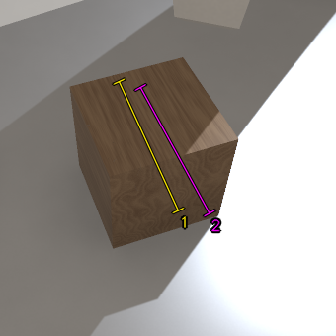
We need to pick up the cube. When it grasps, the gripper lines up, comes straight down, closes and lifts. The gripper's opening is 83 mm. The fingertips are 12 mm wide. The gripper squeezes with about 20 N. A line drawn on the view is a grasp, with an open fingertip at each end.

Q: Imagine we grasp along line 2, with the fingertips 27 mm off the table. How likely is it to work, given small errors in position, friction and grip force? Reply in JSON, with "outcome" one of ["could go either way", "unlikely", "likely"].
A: {"outcome": "likely"}
